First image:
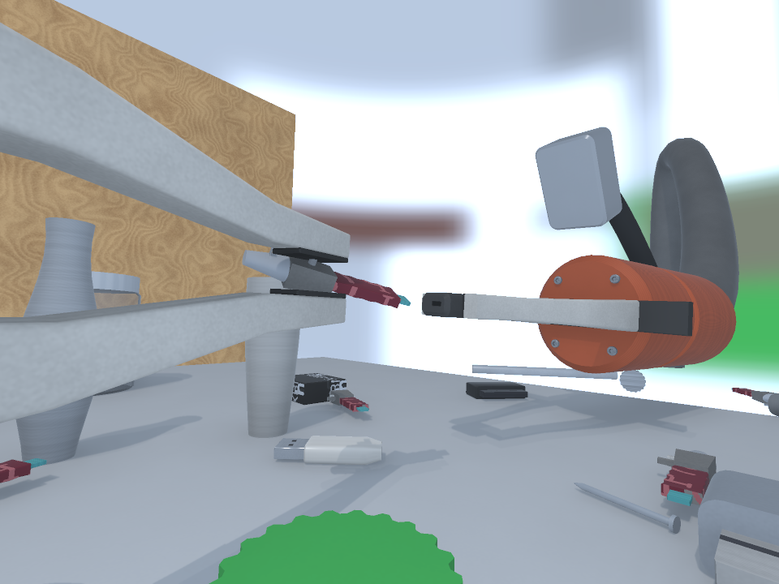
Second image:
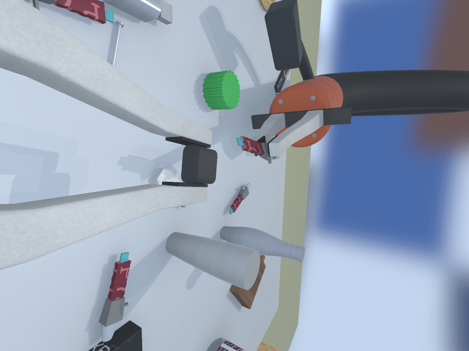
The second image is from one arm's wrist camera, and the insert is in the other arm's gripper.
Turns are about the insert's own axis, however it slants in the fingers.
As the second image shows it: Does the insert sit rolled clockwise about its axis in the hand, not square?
no
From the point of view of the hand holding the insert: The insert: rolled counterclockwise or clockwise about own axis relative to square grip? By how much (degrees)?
25° clockwise
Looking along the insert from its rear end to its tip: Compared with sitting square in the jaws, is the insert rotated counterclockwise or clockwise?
clockwise
